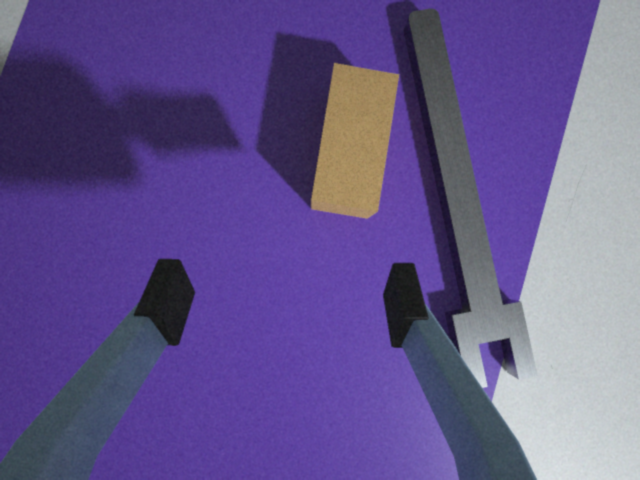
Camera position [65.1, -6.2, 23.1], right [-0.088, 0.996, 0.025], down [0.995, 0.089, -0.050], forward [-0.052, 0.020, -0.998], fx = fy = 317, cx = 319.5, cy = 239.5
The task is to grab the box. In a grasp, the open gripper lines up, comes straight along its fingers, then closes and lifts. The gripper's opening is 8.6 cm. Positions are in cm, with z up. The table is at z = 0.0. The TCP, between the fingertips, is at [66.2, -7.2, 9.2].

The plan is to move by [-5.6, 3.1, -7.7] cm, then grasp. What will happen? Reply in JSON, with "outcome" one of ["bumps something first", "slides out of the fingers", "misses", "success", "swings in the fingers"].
{"outcome": "success"}
